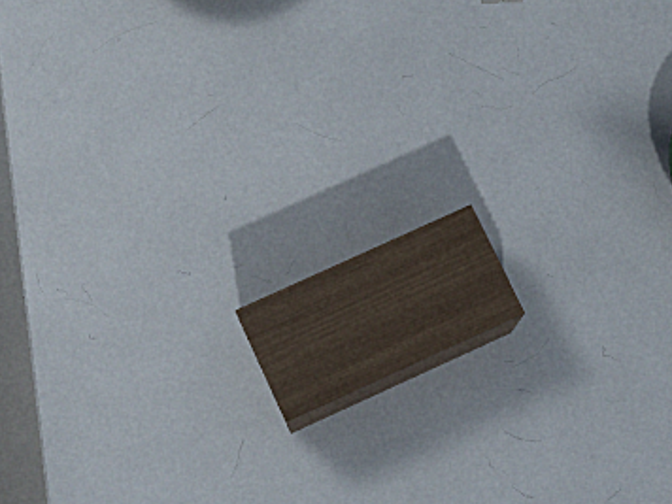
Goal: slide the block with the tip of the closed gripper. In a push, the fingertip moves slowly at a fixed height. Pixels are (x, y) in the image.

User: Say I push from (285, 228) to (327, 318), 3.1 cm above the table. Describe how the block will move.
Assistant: It slides, and turns counterclockwise by about 15° (seen from above).

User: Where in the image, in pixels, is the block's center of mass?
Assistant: (378, 322)
